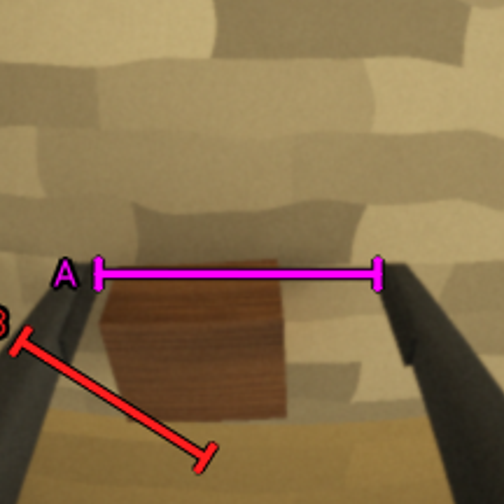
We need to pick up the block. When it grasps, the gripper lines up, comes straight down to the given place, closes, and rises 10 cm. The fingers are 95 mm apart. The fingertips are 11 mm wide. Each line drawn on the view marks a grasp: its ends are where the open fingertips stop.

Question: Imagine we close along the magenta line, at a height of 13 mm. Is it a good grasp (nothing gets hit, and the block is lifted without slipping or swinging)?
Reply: No.
